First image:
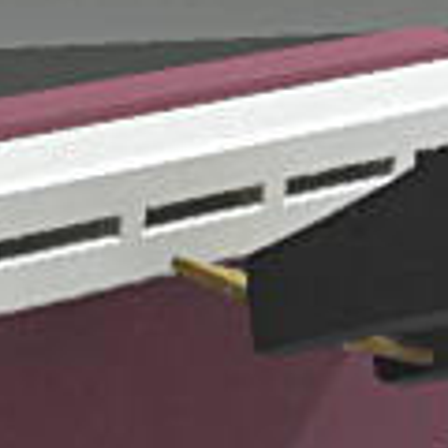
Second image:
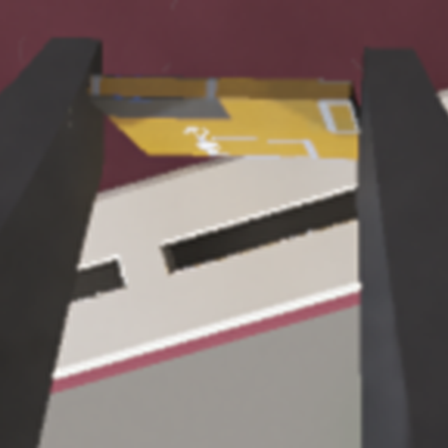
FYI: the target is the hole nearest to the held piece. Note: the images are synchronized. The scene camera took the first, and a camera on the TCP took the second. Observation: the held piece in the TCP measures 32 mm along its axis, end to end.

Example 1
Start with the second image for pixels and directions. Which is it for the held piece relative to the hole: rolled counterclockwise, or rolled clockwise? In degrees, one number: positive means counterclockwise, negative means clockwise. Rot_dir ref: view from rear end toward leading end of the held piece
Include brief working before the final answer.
Across its leading end, its midline runs from [148, 144] to [367, 150]
Matched to the hole, that would run from [152, 179] to [363, 115]
So it's rolled about 19° clockwise
=> -19
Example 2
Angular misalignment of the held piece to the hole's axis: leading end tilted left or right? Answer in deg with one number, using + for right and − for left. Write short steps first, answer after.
Leading end at [256, 147]
30 mm back along its center line: [220, 93]
If it were straight, that would be at [249, 131]
The difference has a component of 28.6 px left
At about 11.0 px/mm, that's 28.6 / 11.0 = 2.6 mm
Its rear end leans asin(2.6 / 30) = 5° that way, so its leading end points right
=> 5
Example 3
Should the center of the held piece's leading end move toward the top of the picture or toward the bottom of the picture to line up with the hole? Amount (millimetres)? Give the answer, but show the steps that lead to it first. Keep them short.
Leading end at [256, 147], hole at [273, 227]
Gap along the axis ≈ 3.5 mm
Pushed straight in, it lands at [257, 149]
Its miss has a component of 78.3 px toward the top of the picture
Scale that way ≈ 9.02 px/mm
Offset = 78.3 / 9.02 = 8.7 mm
=> down, 8.7 mm
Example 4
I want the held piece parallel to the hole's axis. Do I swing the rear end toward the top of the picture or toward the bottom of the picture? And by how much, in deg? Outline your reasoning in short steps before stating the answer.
Leading end at [256, 147]
30 mm back along its center line: [220, 93]
If it were straight, that would be at [249, 131]
The difference has a component of 38.6 px toward the top of the picture
At about 10.97 px/mm, that's 38.6 / 10.97 = 3.5 mm
Its rear end leans asin(3.5 / 30) = 7° that way, so its leading end points toward the bottom of the picture
=> down, 7°
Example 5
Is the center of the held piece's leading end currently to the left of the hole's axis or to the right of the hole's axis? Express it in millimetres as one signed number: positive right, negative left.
-1.8
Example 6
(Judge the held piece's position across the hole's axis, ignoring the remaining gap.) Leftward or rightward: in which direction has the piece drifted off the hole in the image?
Leftward
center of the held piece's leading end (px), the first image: [217, 272]
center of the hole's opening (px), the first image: [205, 207]
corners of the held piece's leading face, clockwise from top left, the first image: [172, 254], [264, 277], [259, 290], [167, 268]
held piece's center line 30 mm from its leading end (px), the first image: [377, 344]
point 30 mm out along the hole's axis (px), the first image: [362, 250]
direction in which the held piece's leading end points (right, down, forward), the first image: [-0.77, -0.25, 0.59]
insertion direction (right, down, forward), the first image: [-0.75, -0.12, 0.65]
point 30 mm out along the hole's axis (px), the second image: [269, 227]
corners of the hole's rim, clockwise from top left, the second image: [160, 244], [379, 179], [388, 209], [168, 274]
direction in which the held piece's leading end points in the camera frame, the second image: [0.17, 0.16, 0.97]
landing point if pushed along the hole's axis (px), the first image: [199, 267]
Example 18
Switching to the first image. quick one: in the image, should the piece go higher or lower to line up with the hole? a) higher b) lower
a
